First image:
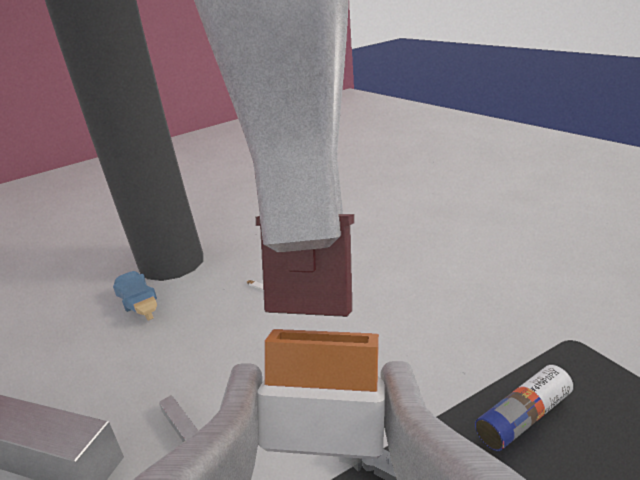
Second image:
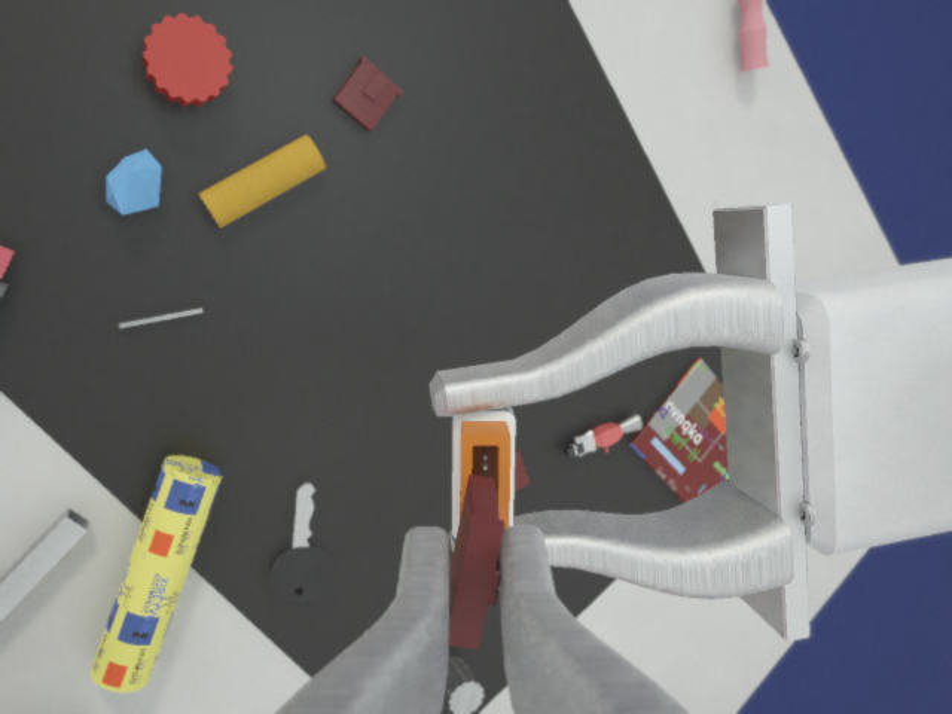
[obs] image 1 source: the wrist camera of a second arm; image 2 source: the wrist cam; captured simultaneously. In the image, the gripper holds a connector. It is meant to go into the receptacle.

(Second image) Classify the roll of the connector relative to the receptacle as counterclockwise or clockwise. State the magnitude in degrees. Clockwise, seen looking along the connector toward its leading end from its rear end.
Clockwise, 10.2 deg
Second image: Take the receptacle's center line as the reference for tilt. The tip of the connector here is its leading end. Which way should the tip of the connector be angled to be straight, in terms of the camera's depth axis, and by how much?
Away from the camera, 2.3°
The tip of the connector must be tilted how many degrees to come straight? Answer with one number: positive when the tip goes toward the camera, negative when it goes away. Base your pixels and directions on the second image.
-2.3°
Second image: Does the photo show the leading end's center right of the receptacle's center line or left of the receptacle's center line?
Left
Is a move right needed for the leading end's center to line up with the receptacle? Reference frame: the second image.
Yes
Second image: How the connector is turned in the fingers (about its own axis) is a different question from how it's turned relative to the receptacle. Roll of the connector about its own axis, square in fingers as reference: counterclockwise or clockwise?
Clockwise
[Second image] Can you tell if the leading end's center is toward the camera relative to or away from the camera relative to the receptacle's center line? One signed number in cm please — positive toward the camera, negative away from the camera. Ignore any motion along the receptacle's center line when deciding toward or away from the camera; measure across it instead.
-0.34
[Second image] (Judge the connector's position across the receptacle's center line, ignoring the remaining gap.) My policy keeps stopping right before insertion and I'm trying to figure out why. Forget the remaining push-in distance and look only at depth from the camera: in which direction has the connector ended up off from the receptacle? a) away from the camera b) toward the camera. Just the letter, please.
a
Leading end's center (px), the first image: (308, 312)
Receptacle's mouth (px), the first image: (322, 337)
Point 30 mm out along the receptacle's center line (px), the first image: (323, 195)
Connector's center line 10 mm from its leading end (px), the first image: (306, 266)
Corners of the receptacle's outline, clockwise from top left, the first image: (280, 332), (369, 336), (368, 343), (275, 339)
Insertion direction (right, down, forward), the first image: [-0.01, 0.99, 0.12]
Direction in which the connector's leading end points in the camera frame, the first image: [0.03, 0.99, 0.13]
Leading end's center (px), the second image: (471, 525)
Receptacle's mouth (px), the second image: (485, 497)
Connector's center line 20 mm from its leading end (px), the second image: (474, 582)
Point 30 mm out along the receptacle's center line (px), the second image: (491, 571)
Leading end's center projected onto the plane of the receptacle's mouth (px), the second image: (471, 515)
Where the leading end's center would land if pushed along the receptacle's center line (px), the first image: (308, 333)
